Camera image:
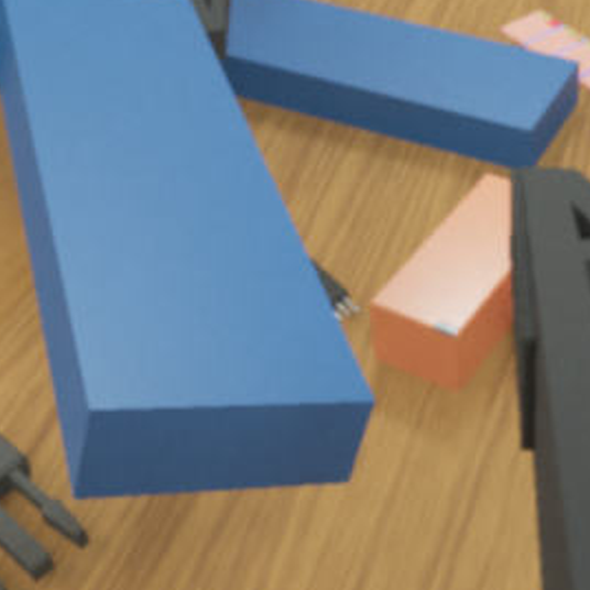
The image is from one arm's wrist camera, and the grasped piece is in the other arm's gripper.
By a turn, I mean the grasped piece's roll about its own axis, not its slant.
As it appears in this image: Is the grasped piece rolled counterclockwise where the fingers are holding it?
no

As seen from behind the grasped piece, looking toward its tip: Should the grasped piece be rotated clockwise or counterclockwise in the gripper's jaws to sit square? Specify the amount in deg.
clockwise, 14 degrees

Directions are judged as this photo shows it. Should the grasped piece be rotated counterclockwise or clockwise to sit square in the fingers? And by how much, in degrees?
counterclockwise, 14 degrees

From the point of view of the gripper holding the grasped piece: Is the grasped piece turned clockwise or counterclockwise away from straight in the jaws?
counterclockwise
